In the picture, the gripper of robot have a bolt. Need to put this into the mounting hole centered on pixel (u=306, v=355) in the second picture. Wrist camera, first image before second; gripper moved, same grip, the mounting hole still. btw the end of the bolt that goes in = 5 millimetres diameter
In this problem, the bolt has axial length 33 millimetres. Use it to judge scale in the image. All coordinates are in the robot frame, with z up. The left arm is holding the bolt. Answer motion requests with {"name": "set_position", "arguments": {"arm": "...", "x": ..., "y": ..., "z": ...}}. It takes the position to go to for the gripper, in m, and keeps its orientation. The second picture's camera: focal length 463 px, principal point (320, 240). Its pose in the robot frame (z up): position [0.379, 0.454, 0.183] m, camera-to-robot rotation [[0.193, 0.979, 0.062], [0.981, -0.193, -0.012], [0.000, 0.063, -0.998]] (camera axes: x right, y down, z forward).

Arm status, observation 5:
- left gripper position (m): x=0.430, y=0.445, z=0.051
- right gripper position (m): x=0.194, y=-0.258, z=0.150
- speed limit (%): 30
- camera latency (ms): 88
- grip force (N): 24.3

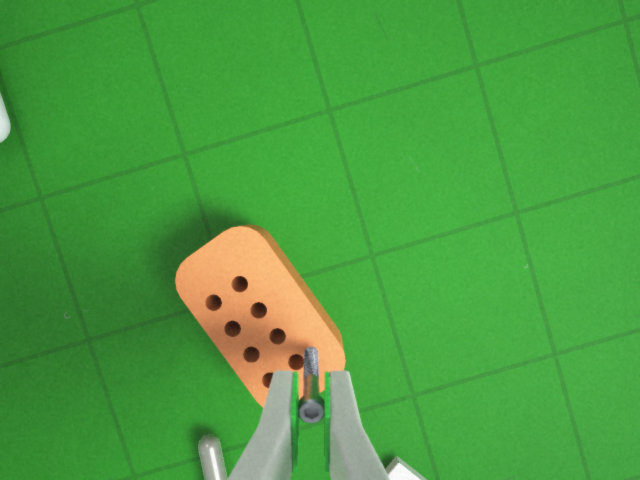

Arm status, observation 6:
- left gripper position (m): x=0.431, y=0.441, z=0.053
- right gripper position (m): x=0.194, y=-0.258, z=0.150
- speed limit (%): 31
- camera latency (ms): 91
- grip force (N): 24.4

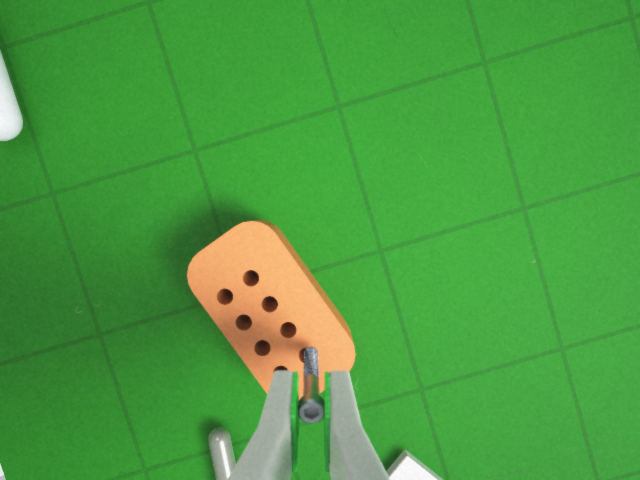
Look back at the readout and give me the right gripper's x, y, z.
x=0.194, y=-0.258, z=0.150

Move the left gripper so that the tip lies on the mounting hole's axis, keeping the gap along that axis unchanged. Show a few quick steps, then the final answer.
Now at x=0.431, y=0.441, z=0.053
Move by x=0.002, y=-0.002, z=0.000
x: 0.431 + 0.002 = 0.433
y: 0.441 - 0.002 = 0.439
z: 0.053 + 0.000 = 0.053
Answer: {"name": "set_position", "arguments": {"arm": "left", "x": 0.433, "y": 0.439, "z": 0.053}}

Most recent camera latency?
91 ms

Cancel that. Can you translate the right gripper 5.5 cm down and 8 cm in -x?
{"name": "set_position", "arguments": {"arm": "right", "x": 0.114, "y": -0.258, "z": 0.095}}
